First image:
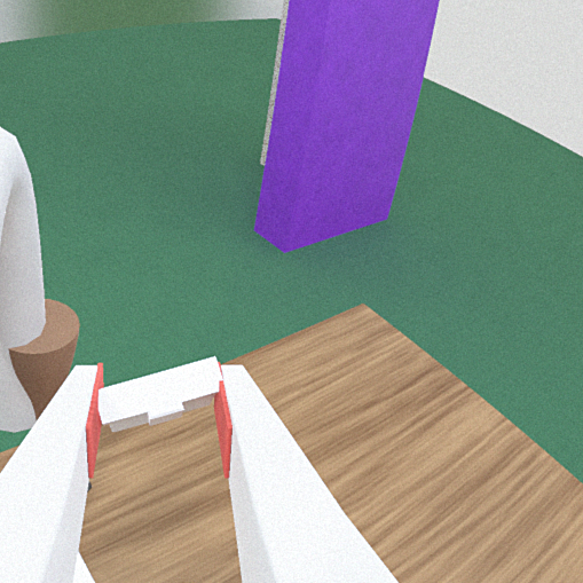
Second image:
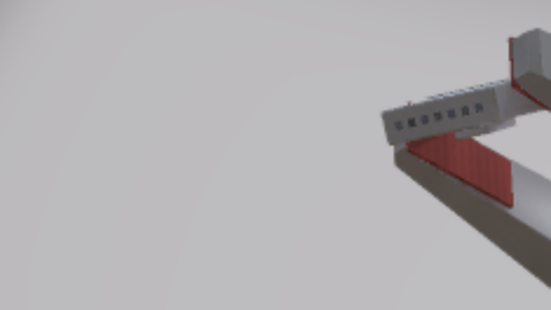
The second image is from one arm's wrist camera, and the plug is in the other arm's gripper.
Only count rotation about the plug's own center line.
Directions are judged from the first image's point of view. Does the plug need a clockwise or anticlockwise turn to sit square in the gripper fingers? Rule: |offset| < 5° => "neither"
Clockwise

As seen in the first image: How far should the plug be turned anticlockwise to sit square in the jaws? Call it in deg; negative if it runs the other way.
-16
